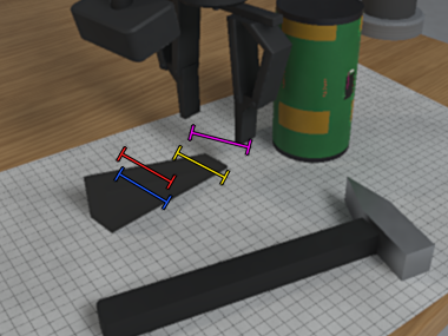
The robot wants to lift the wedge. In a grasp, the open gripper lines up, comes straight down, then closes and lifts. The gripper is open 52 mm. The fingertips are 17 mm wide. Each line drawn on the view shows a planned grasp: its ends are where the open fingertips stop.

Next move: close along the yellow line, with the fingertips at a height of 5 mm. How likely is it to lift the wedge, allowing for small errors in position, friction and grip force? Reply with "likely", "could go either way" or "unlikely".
likely
